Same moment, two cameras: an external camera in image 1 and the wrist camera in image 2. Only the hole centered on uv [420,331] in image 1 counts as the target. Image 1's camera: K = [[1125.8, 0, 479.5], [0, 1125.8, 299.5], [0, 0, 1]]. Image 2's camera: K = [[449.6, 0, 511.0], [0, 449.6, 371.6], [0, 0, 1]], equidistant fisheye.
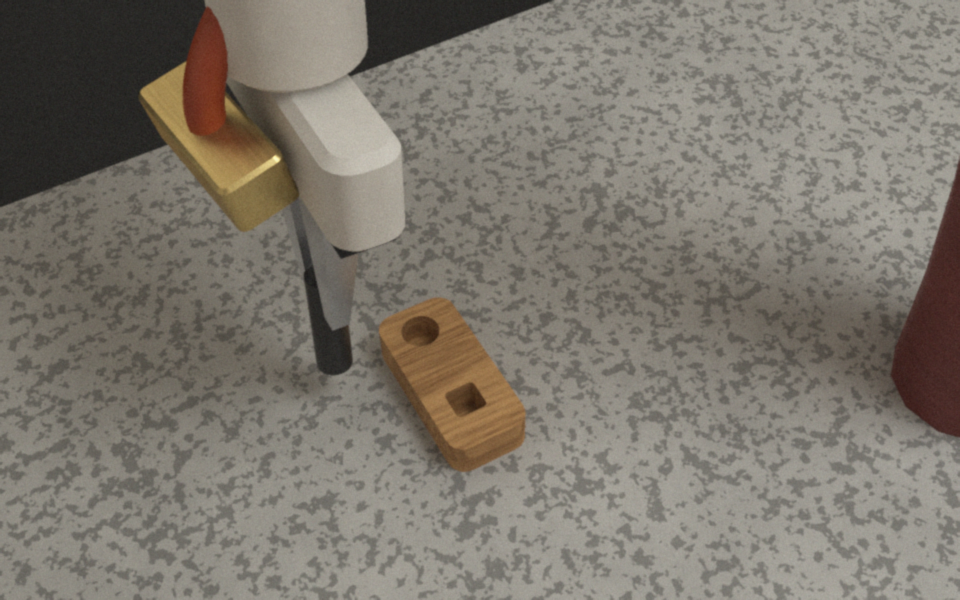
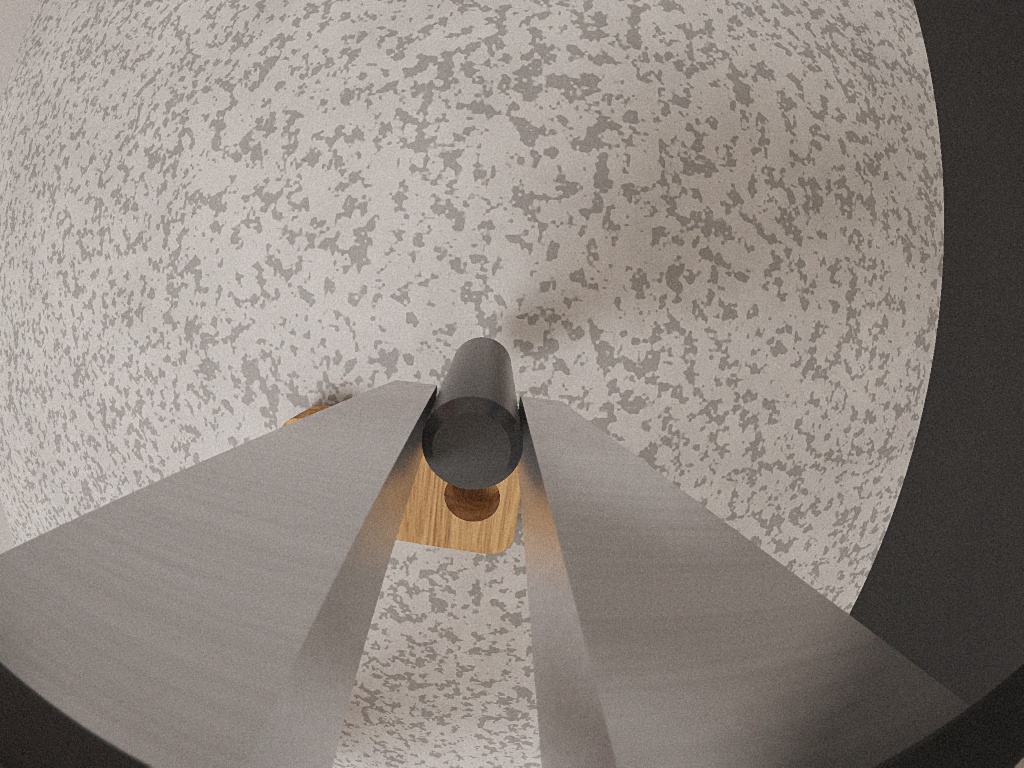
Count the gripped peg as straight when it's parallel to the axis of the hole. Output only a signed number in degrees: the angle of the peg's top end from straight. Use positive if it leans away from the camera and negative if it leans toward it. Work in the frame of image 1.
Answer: 4.5
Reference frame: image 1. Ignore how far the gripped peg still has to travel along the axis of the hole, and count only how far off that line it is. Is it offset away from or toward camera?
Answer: Toward
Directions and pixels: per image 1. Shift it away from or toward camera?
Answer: Away
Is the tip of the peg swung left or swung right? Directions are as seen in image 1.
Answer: It's swung left.
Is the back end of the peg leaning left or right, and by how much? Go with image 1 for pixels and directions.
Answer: Right, 2.4°
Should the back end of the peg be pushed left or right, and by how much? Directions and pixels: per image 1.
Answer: Left, 2.4°
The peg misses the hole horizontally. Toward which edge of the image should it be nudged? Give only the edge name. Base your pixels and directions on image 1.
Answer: right
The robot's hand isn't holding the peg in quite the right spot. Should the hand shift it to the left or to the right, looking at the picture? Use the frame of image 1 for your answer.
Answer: It should shift it to the right.
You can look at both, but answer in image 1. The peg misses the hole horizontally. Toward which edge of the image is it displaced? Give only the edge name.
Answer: left
